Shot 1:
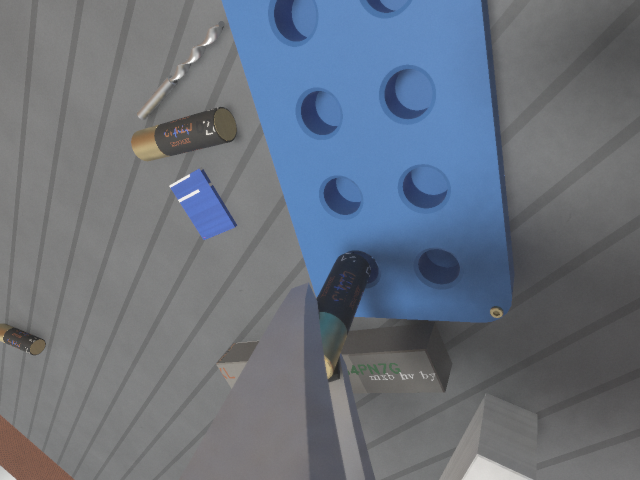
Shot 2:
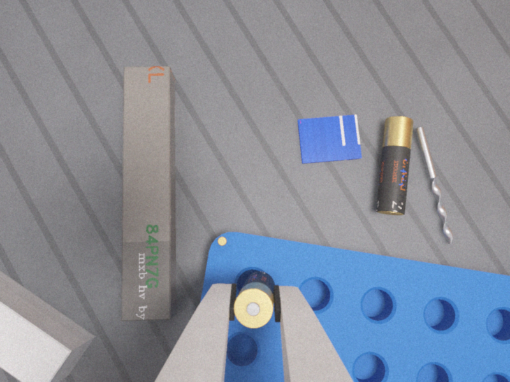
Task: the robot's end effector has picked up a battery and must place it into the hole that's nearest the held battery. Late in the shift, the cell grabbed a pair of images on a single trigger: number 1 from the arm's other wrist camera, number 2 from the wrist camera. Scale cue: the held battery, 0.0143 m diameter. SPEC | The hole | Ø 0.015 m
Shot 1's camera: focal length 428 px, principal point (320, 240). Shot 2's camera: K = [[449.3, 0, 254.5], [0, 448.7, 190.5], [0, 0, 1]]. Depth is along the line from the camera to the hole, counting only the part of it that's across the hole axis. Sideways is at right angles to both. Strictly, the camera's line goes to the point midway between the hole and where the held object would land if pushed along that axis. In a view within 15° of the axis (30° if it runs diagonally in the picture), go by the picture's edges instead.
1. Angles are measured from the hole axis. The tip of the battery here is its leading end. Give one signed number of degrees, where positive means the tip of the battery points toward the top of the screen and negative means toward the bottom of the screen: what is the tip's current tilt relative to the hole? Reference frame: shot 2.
4

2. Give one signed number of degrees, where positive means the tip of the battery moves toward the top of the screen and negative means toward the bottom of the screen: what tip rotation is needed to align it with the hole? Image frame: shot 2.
-4

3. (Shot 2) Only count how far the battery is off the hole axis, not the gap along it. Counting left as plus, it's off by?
-4 mm

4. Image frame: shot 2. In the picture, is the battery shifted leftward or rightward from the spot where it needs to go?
It's shifted rightward.

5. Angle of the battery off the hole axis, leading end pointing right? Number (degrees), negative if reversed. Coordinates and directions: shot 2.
+5

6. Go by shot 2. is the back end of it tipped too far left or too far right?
left
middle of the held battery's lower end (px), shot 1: (352, 267)
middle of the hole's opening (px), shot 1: (359, 269)
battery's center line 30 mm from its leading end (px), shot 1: (329, 319)
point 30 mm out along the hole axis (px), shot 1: (329, 315)
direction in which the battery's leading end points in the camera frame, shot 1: [0.32, -0.53, 0.79]
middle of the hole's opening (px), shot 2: (252, 285)
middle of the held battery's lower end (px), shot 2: (259, 286)
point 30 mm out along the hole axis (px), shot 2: (254, 291)
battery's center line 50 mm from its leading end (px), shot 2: (253, 308)
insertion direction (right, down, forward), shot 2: [-0.03, 0.12, 0.99]
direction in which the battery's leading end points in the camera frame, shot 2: [0.06, 0.05, 1.00]
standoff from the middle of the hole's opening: 4 mm
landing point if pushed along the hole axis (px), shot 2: (259, 285)
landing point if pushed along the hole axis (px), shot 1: (356, 262)
